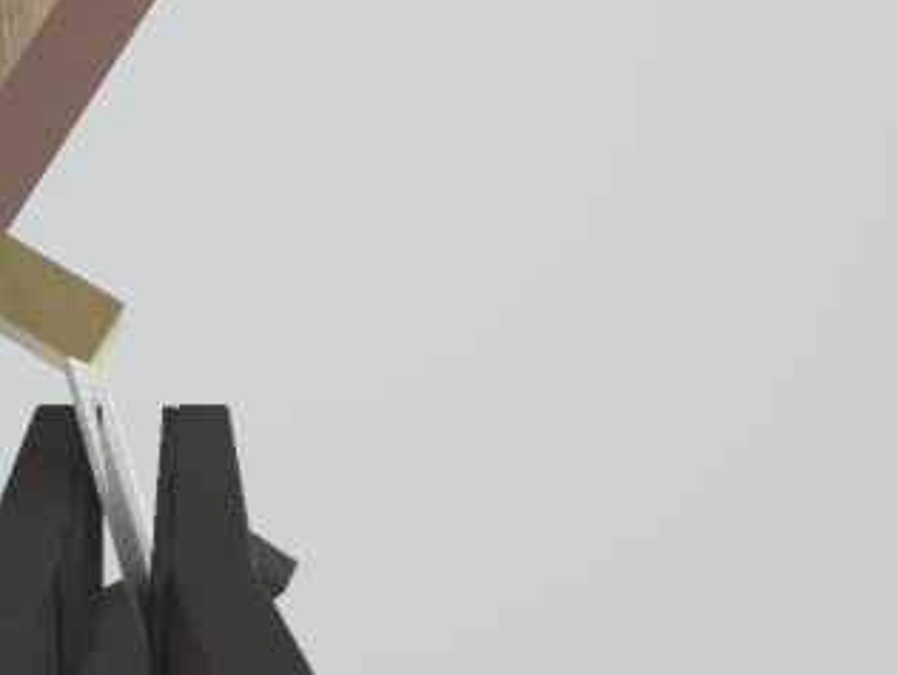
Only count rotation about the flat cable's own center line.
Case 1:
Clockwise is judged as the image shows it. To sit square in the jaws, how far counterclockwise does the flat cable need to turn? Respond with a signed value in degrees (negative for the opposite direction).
-16.9

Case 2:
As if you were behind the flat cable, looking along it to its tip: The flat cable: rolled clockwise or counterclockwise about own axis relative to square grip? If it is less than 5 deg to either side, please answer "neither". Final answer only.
Counterclockwise

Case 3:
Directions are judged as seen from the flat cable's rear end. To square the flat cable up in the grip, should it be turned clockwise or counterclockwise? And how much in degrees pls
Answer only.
Clockwise, 16.9 deg
